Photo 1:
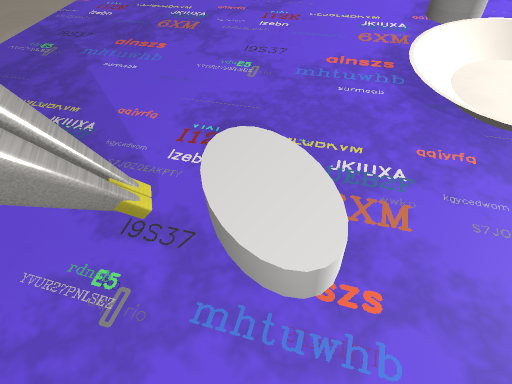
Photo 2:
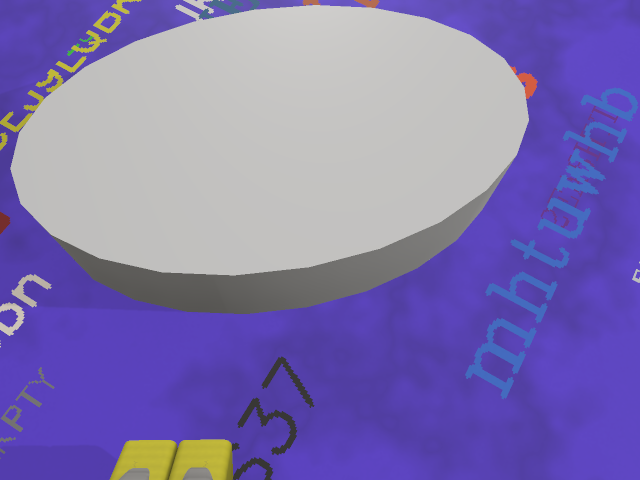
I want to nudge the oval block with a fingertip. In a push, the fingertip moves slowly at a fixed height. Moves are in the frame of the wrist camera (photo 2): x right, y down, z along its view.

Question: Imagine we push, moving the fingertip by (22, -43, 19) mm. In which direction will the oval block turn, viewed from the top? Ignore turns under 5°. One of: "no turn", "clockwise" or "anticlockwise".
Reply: anticlockwise

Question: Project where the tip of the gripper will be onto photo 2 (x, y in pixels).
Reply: (306, 222)

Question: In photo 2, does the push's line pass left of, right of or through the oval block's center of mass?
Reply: Right of it
